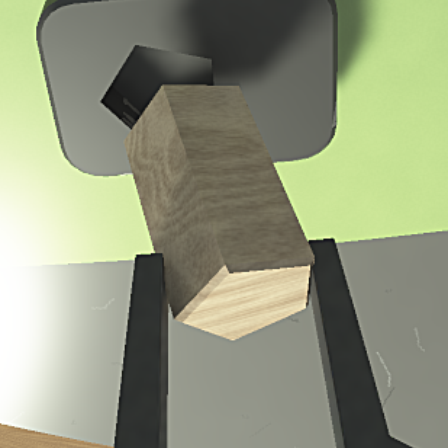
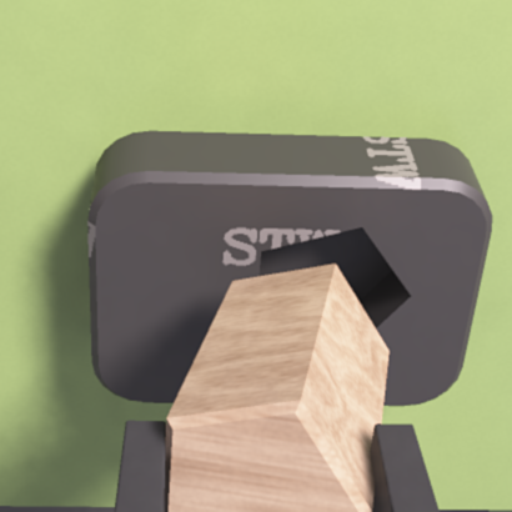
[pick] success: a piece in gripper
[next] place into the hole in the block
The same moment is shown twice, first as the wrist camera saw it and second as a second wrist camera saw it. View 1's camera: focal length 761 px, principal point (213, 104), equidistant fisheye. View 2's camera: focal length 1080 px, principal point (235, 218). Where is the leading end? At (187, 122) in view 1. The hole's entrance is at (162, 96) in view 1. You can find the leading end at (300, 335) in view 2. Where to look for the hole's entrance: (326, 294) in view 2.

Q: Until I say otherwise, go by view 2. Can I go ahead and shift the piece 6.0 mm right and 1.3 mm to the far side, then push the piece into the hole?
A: Not yet. Tilt the piece's tail end 10° right and 15° to the far side, pivoting on its leading end. Then make that move, and slide it straight in.
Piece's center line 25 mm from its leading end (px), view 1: (215, 201)
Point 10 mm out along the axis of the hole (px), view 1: (162, 118)
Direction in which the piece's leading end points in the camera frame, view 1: [-0.27, -0.68, 0.68]
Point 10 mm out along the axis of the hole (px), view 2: (332, 327)
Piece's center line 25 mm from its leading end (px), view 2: (281, 402)
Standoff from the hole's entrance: 12.7 mm
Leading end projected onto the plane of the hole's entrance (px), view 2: (294, 293)
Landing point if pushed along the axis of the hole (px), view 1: (186, 94)

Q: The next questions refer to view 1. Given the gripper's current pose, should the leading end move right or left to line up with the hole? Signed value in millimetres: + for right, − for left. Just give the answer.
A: -6.1

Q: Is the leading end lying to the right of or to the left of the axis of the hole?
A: Right
